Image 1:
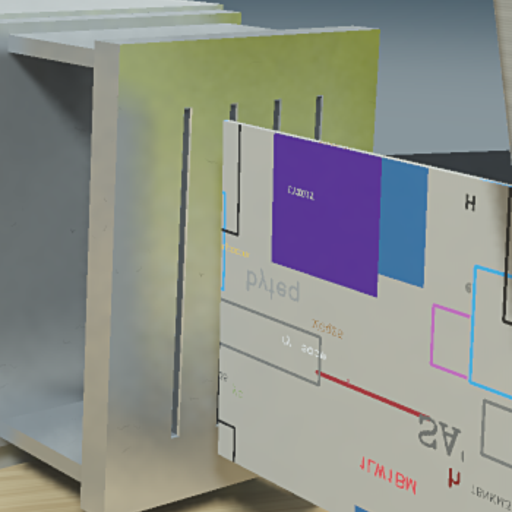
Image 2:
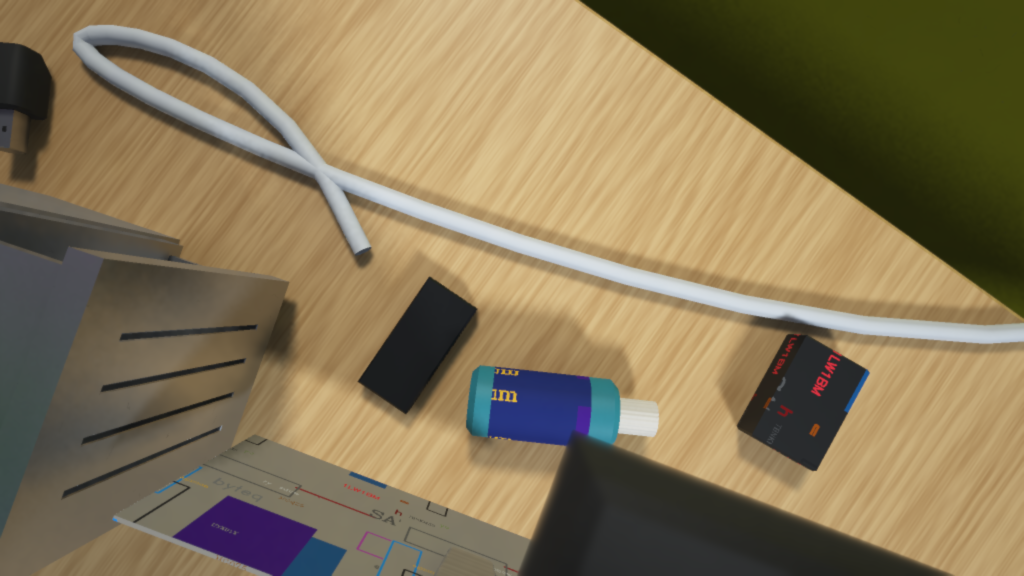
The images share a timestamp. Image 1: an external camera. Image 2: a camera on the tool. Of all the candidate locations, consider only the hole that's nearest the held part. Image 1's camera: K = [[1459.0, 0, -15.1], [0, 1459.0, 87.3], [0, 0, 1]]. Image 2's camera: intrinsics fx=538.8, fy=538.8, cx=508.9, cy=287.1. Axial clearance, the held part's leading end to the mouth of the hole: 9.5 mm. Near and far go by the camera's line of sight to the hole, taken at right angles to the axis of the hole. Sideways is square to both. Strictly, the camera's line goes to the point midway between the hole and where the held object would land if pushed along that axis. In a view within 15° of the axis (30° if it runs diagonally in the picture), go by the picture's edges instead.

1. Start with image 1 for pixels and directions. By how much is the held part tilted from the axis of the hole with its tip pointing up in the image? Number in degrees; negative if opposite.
1
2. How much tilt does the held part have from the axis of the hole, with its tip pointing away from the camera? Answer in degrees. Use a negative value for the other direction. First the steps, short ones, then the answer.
Tip at (222, 289)
50 mm back along its center line: (482, 387)
If it were straight, that would be at (492, 383)
The difference has a component of 8.1 px closer to the camera
At about 4.66 px/mm, that's 8.1 / 4.66 = 1.7 mm
Its rear end leans asin(1.7 / 50) = 2° that way, so its tip points farther from the camera
So: 2
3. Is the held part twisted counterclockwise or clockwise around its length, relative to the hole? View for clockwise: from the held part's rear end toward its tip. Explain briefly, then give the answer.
Across its tip, its midline runs from (219, 444) to (224, 128)
Matched to the hole, that would run from (214, 446) to (229, 128)
So it's rolled about 2° counterclockwise
So: counterclockwise
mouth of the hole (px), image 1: (181, 275)
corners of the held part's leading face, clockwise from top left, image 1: (222, 129), (226, 128), (221, 444), (217, 445)
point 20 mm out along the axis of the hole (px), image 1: (270, 306)
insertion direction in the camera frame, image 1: [-0.56, -0.13, 0.82]
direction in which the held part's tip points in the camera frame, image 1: [-0.53, -0.13, 0.84]
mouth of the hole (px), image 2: (159, 454)
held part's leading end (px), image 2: (198, 467)
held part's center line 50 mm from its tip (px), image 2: (399, 544)
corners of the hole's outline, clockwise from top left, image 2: (69, 489), (219, 427), (218, 431), (66, 496)
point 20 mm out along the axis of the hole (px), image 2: (241, 482)
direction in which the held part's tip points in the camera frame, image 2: [-0.93, -0.36, 0.00]
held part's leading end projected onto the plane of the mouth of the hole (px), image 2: (159, 454)
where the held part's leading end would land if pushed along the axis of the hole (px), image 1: (181, 275)
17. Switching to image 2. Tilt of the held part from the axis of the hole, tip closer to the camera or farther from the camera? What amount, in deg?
closer, 1°
